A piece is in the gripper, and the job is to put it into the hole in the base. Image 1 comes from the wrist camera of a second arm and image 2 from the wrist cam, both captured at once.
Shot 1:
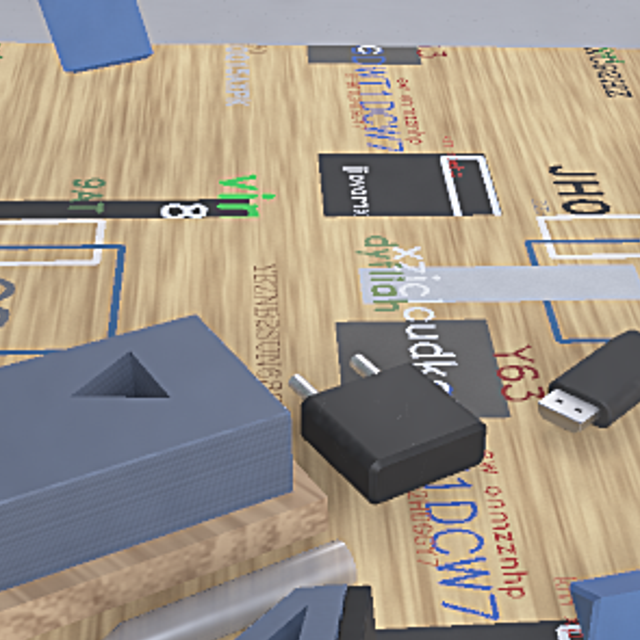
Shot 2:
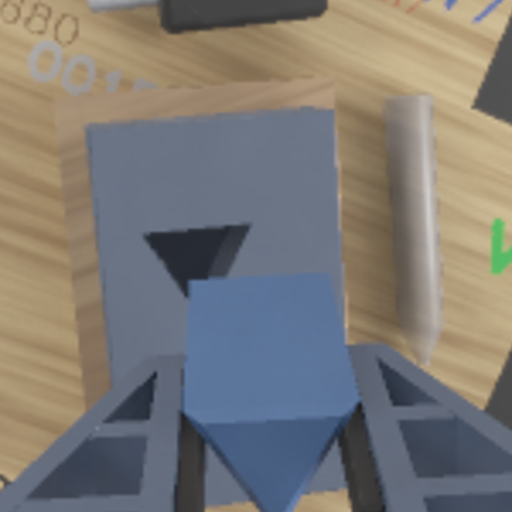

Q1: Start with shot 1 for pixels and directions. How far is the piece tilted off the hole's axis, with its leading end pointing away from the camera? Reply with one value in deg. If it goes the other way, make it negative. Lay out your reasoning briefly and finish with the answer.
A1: Leading end at [114, 58]
10 mm back along its center line: [97, 9]
If it were straight, that would be at [108, 8]
The difference has a component of 1.5 px further from the camera
At about 1.88 px/mm, that's 1.5 / 1.88 = 0.8 mm
Its back end leans asin(0.8 / 10) = 5° that way, so its leading end points nearer to the camera
=> -5
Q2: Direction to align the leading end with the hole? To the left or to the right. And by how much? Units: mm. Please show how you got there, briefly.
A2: Leading end at [114, 58], hole at [123, 381]
Gap along the axis ≈ 74.5 mm
Pushed straight in, it lands at [146, 372]
Its miss has a component of 23.6 px to the right
Scale that way ≈ 4.49 px/mm
Offset = 23.6 / 4.49 = 5.3 mm
=> 5.3 mm left
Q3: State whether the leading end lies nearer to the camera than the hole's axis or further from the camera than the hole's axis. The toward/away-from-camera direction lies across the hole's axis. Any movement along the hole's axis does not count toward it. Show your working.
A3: Leading end at [114, 58], hole at [123, 381]
Gap along the axis ≈ 74.5 mm
Pushed straight in, it lands at [146, 372]
Its miss has a component of 6.5 px further from the camera
Scale that way ≈ 2.41 px/mm
Offset = 6.5 / 2.41 = 2.7 mm
=> Further
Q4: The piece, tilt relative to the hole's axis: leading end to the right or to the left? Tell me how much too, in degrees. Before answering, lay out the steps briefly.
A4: Leading end at [114, 58]
10 mm back along its center line: [97, 9]
If it were straight, that would be at [108, 8]
The difference has a component of 11.8 px to the left
At about 5.3 px/mm, that's 11.8 / 5.3 = 2.2 mm
Its back end leans asin(2.2 / 10) = 13° that way, so its leading end points to the right
=> 13° right
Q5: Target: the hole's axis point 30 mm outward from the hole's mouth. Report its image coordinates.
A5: [110, 265]
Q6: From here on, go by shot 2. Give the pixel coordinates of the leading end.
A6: [261, 309]
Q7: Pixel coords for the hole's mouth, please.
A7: [199, 260]
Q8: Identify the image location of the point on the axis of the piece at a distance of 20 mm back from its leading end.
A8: [266, 376]
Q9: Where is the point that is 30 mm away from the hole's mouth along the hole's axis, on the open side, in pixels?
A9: [221, 289]
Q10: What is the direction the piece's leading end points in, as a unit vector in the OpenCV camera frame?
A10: [-0.02, -0.39, 0.92]
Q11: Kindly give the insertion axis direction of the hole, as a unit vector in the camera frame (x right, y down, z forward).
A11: [-0.16, -0.20, 0.97]
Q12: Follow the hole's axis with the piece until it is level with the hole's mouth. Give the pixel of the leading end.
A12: [193, 231]
